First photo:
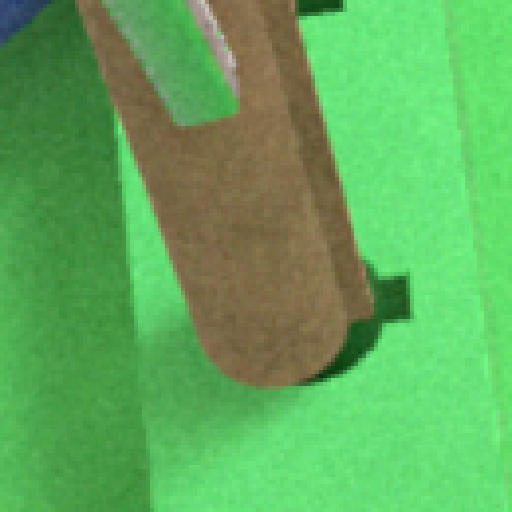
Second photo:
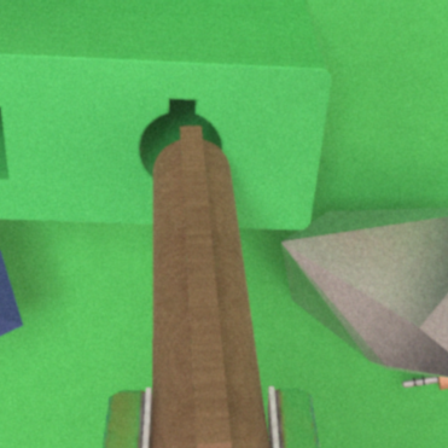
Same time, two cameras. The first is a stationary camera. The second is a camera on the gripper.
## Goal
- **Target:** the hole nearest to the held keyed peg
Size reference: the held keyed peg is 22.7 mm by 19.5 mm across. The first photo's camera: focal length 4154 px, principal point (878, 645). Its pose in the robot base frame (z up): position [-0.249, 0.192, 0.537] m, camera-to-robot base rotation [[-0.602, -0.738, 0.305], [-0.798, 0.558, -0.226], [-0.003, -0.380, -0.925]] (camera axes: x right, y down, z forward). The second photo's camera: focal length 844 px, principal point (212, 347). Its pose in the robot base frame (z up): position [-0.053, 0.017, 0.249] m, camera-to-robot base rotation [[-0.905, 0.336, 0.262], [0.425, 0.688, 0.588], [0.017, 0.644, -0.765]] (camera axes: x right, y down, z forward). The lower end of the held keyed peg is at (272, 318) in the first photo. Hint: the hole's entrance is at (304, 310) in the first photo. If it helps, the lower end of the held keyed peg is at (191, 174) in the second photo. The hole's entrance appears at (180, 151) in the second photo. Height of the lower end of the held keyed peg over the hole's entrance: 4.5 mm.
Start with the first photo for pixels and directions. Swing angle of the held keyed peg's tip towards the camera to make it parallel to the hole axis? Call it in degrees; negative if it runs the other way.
+2
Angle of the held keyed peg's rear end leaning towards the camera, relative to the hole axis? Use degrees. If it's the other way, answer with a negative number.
+2
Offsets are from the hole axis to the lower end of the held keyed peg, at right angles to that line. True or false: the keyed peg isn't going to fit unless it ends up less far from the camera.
False
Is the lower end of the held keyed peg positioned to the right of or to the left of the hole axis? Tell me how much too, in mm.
4 mm left
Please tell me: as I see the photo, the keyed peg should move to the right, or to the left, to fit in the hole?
To the right
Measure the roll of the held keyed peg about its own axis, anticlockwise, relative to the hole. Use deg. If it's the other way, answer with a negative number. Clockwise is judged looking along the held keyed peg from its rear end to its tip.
+4
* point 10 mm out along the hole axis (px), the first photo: (293, 274)
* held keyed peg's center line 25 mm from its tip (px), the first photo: (245, 233)
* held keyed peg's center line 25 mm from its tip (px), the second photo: (195, 227)
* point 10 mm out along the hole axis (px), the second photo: (180, 170)
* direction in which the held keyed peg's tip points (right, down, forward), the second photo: [-0.05, -0.64, 0.76]
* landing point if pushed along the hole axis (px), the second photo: (191, 165)
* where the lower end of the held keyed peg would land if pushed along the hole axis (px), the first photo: (277, 334)
